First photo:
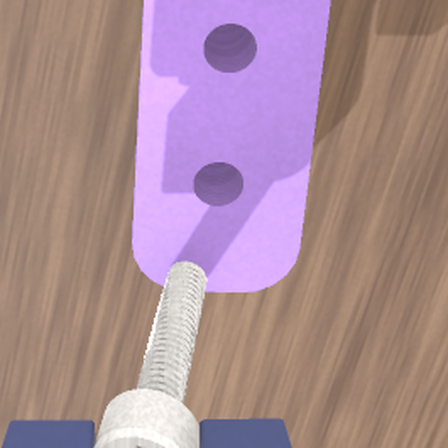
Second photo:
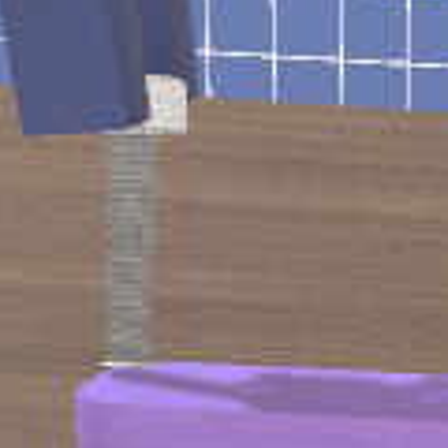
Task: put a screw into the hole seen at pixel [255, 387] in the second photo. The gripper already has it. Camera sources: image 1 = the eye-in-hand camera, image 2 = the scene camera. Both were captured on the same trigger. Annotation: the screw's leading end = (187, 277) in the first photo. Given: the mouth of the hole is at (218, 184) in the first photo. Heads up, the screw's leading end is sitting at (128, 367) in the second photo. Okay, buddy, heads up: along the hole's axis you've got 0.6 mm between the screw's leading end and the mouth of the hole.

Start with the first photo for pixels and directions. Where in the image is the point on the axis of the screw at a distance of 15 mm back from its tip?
(163, 376)
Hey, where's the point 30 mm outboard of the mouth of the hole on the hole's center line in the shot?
(249, 405)
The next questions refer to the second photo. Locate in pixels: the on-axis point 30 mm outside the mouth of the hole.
(245, 43)
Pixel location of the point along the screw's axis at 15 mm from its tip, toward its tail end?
(131, 199)
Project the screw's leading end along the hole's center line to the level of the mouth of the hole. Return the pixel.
(129, 374)
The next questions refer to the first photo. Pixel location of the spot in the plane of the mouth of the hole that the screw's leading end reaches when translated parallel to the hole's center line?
(187, 273)
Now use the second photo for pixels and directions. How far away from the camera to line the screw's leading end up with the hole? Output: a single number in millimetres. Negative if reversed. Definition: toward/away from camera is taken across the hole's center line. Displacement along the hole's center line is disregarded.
-7
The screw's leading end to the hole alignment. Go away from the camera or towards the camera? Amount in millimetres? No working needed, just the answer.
7 mm towards
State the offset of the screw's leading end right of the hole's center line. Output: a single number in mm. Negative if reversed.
-11
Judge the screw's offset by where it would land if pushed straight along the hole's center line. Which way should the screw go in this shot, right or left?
It should go right.
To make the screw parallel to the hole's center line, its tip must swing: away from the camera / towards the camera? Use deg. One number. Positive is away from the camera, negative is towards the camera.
11
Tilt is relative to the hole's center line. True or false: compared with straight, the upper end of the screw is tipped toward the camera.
False
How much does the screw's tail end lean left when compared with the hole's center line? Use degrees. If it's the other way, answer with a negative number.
-3
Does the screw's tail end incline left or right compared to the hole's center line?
Right
